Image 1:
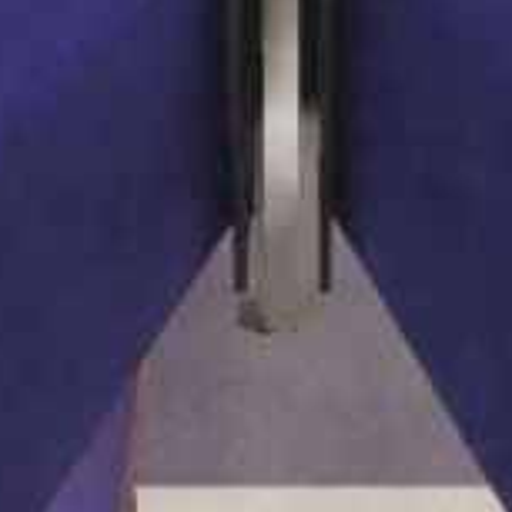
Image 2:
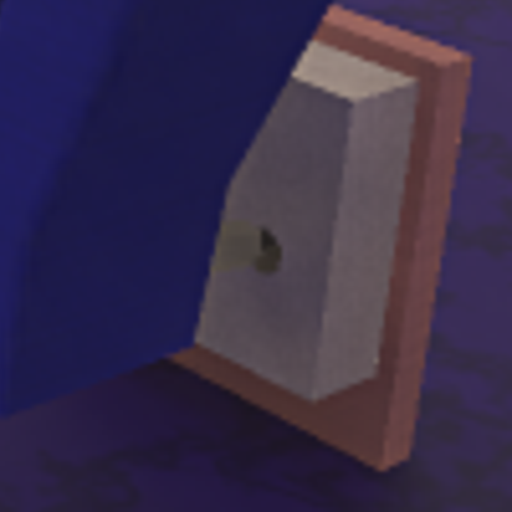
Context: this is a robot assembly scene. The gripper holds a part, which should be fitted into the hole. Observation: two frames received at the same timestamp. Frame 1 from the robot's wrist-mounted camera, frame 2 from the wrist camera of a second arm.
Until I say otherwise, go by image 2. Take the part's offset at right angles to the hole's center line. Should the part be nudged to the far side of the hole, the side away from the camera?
No
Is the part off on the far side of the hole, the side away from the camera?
Yes
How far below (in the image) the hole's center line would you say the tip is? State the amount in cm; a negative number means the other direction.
-0.1
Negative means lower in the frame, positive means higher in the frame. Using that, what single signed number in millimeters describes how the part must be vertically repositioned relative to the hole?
-1 mm
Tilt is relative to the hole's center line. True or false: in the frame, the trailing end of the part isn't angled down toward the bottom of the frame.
True
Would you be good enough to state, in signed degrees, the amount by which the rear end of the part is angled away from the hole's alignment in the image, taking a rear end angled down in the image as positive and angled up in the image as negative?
-6°
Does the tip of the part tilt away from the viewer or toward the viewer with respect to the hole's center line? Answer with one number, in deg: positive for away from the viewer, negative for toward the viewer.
4
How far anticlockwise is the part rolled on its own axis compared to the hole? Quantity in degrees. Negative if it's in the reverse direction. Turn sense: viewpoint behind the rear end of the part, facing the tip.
20
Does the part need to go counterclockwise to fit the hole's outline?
No
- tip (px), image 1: [286, 313]
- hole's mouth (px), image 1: [264, 314]
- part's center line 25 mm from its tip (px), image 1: [286, 42]
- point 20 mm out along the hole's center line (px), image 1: [259, 81]
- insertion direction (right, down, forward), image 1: [0.00, 0.88, 0.48]
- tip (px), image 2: [248, 242]
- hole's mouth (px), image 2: [263, 251]
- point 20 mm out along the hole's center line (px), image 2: [107, 305]
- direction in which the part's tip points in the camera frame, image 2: [0.73, -0.09, 0.68]
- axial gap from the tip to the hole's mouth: 0.0 cm
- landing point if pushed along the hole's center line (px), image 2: [250, 241]
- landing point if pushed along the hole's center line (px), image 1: [286, 317]
